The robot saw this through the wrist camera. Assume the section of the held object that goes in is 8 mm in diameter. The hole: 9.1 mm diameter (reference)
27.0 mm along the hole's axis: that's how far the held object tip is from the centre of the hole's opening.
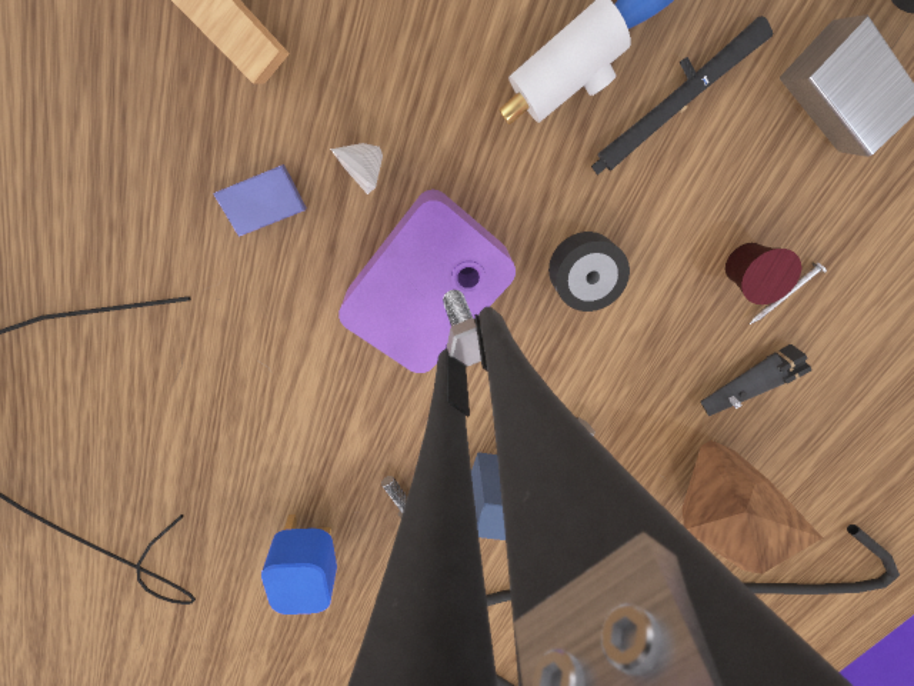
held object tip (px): (453, 299)
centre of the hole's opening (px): (468, 278)
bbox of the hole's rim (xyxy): [457, 268, 479, 289]
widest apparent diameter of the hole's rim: 22 px
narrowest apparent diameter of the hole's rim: 21 px
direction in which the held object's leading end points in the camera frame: [-0.19, -0.56, 0.80]
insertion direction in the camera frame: [-0.06, -0.49, 0.87]
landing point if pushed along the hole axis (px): (450, 273)
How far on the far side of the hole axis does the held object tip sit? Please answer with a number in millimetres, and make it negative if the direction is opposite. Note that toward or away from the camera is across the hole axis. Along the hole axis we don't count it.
-4
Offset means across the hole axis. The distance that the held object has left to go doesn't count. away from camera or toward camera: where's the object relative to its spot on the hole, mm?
toward camera, 4 mm
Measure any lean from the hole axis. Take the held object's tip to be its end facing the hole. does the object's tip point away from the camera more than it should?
no
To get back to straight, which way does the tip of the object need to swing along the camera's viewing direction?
Away from the camera
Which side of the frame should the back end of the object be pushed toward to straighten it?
Left
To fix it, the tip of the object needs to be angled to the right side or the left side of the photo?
It needs to be angled to the right side.
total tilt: 9.3°
